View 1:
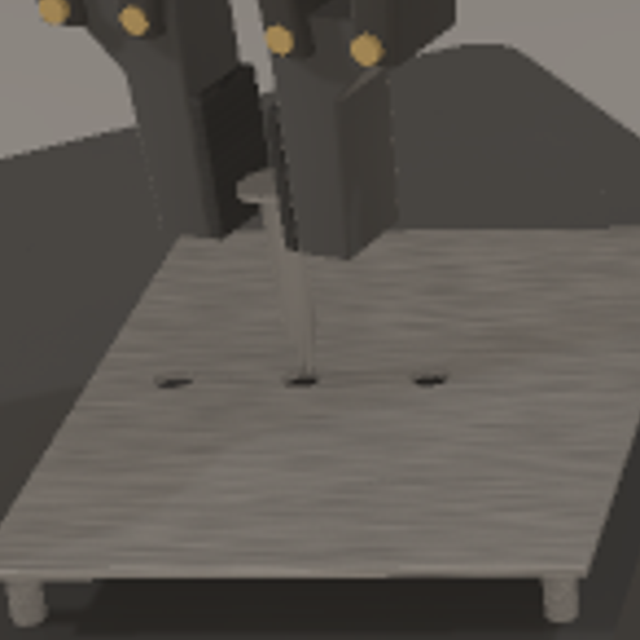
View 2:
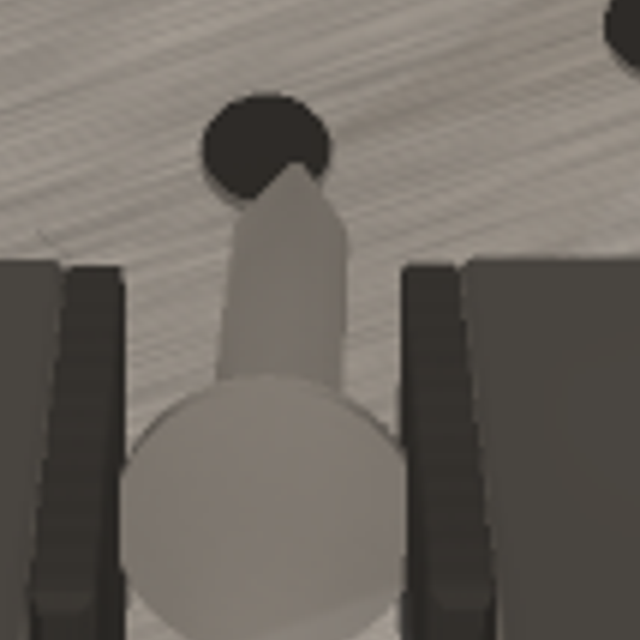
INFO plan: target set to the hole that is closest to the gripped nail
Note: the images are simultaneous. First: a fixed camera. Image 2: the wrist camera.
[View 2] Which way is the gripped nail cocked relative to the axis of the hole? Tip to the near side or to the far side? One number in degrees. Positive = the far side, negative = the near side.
0

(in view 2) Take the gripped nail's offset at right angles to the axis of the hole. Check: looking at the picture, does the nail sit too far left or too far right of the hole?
Too far right

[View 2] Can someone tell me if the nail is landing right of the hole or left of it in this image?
It's landing right of it.

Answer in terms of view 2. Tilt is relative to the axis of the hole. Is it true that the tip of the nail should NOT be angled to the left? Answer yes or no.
no
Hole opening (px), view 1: (301, 377)
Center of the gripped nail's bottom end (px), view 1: (308, 371)
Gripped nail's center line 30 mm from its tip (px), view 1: (277, 199)
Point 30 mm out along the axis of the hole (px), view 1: (278, 207)
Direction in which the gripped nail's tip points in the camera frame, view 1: [0.06, 0.91, 0.42]
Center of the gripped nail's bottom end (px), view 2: (295, 169)
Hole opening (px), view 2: (266, 155)
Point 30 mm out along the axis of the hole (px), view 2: (266, 468)
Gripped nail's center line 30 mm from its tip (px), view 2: (270, 486)
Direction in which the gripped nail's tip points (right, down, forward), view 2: [0.01, -0.33, 0.94]
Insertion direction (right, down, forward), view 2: [-0.04, -0.34, 0.94]
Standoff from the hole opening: 1 mm
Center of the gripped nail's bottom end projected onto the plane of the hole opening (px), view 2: (295, 157)
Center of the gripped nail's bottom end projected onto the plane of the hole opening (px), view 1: (309, 379)
